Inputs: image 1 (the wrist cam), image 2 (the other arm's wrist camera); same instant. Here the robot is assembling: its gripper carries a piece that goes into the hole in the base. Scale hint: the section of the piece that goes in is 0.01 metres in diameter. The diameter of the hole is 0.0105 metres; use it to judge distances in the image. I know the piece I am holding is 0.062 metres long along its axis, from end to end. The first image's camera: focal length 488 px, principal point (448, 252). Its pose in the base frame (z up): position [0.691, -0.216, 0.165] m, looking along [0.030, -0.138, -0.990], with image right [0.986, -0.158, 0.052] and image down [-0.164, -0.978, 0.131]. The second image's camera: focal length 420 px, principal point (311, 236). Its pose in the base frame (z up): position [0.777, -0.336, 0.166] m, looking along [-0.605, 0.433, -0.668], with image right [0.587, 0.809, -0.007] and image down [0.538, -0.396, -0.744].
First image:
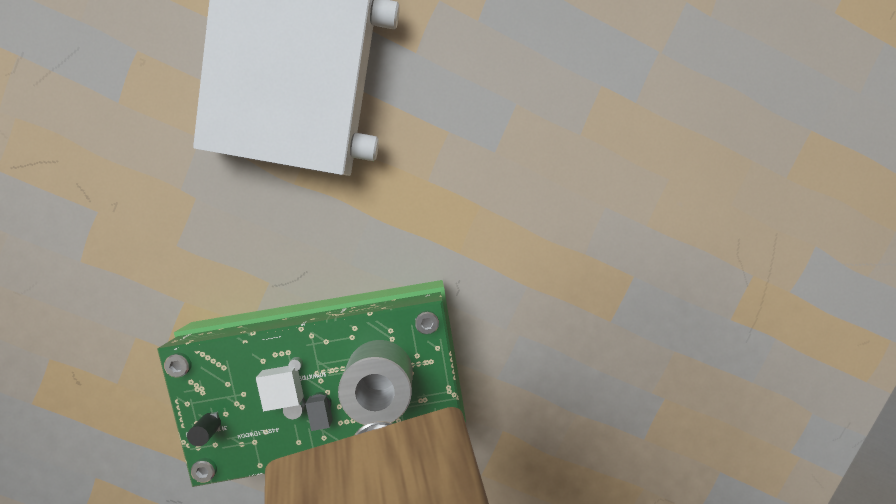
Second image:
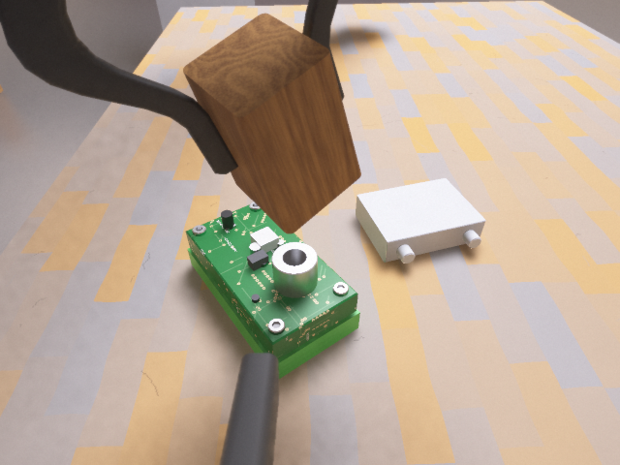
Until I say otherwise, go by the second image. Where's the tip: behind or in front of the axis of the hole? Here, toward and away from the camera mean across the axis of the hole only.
In front

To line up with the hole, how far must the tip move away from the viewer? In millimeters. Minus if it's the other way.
2
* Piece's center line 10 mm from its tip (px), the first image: (382, 478)
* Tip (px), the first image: (376, 438)
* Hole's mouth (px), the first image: (374, 392)
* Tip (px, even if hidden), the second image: (304, 200)
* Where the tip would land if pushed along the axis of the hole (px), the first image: (387, 378)
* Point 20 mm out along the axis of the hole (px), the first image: (366, 429)
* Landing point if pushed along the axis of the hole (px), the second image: (306, 259)

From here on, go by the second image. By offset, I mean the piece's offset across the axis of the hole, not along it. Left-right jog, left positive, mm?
5 mm

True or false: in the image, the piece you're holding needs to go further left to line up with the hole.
True
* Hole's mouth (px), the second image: (294, 257)

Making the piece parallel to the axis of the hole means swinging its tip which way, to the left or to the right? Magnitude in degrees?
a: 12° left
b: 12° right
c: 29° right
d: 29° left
a

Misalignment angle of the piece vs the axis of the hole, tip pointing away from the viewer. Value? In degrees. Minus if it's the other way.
18
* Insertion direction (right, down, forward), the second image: [0.01, 0.74, 0.67]
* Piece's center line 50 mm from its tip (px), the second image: (267, 97)
